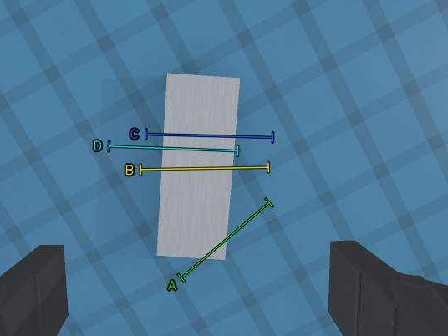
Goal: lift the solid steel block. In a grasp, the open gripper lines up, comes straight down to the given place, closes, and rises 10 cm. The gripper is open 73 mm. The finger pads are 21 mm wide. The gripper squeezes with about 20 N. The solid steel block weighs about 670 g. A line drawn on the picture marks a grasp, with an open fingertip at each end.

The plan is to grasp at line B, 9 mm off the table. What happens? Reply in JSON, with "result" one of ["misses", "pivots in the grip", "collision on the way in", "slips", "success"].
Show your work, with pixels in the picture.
Open fingertips: (140, 169) and (268, 167)
Way in: clear.
The fingers overlap it by 13 mm from their tips.
Width at the pads: 38 mm
Once gripped, the pads press on it head-on.
Weight: about 670 g
Center of mass: (196, 165), 2 mm horizontally from the middle of where it's gripped
The pads can hold that.
Answer: {"result": "success"}
